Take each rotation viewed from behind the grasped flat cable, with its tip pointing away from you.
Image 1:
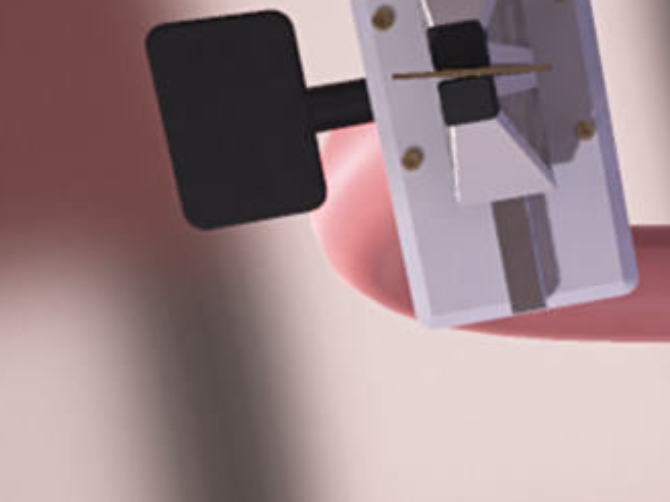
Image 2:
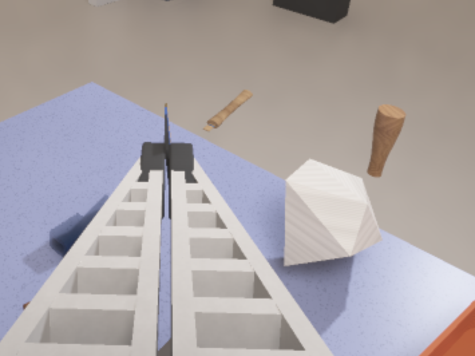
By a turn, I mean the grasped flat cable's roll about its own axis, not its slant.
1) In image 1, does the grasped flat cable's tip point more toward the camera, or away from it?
toward

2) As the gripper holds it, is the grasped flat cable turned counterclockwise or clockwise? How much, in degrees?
6° counterclockwise

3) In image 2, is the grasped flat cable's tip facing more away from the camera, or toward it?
away

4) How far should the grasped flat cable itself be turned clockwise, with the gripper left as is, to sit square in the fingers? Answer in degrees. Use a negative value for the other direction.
6
